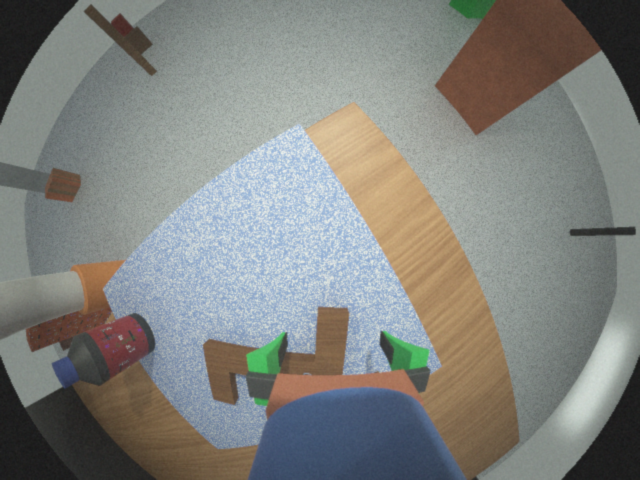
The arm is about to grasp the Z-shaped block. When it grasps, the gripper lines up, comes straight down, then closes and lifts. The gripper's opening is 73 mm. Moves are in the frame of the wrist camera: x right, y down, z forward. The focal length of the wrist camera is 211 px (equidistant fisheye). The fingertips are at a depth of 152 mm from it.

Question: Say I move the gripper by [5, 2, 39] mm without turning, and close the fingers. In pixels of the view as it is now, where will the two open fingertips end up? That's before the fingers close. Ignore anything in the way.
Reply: [298, 323] and [373, 322]

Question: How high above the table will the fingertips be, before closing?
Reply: 7 mm

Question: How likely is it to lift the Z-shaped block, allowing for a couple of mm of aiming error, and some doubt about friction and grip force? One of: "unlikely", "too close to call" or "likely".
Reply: likely

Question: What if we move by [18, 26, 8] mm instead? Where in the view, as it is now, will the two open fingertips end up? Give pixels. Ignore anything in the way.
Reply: [311, 361] and [393, 357]

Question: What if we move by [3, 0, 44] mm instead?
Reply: [297, 319] and [371, 318]

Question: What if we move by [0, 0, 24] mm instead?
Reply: [291, 327] and [372, 326]

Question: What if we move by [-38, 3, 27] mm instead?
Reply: [252, 326] and [331, 329]

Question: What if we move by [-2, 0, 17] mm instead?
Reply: [288, 330] and [372, 329]

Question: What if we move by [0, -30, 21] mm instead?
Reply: [290, 296] and [375, 295]

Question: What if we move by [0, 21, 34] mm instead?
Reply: [293, 342] and [368, 341]

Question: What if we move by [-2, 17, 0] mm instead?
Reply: [285, 356] and [375, 355]
